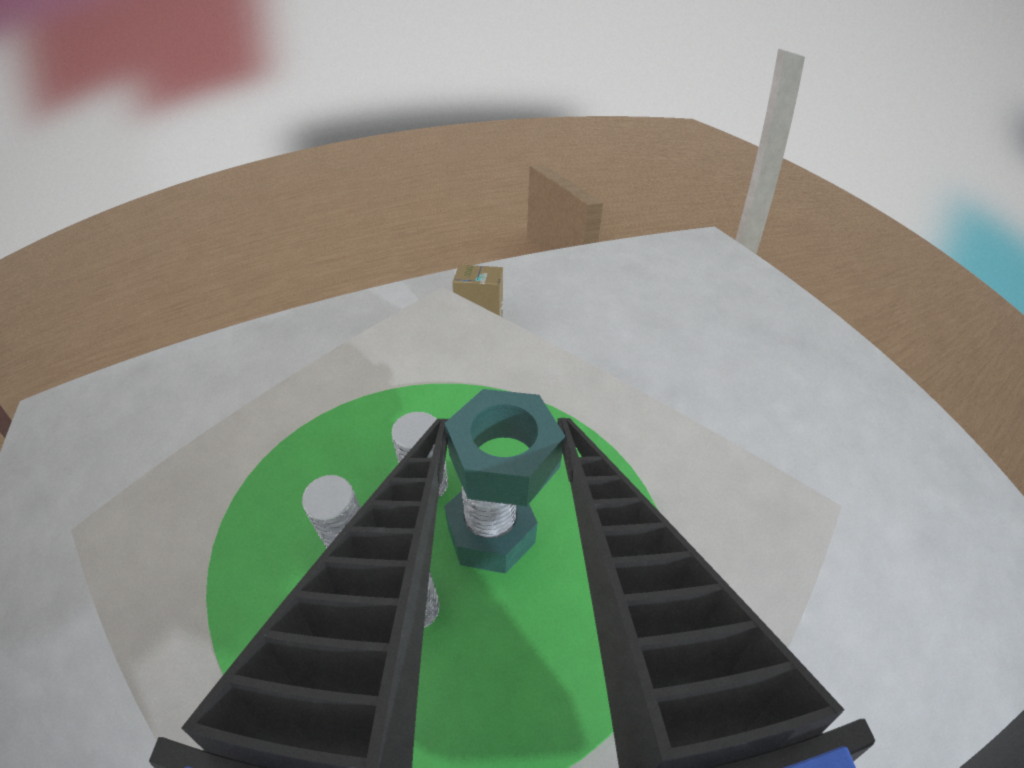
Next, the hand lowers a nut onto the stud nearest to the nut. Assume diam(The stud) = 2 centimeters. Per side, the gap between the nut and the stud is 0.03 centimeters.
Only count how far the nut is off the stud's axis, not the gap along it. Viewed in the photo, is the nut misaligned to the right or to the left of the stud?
Right
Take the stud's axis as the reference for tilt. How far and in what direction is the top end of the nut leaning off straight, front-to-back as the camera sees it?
2.1° toward the camera
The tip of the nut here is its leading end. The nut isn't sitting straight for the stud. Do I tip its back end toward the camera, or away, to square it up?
Away
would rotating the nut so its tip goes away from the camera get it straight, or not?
no
